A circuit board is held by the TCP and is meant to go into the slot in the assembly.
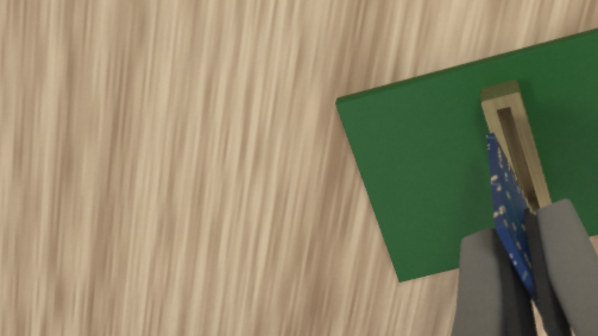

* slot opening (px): [518, 161]
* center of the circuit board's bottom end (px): [514, 181]
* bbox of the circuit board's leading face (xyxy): [486, 131, 541, 230]
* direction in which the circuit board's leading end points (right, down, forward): [0.03, -0.30, 0.95]
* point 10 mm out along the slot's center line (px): [522, 184]
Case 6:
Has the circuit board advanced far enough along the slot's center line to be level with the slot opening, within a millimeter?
no
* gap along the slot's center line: 8 mm
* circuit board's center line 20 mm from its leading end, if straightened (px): [522, 236]
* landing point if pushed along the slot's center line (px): [511, 164]
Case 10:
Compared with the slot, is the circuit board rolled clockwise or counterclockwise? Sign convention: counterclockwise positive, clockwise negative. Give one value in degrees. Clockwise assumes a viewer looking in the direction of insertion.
9
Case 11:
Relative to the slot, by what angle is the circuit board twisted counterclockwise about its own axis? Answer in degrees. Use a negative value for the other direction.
9
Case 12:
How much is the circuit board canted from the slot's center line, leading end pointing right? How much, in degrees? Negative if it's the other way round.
0
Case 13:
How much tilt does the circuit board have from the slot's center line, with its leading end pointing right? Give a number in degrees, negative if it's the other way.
0
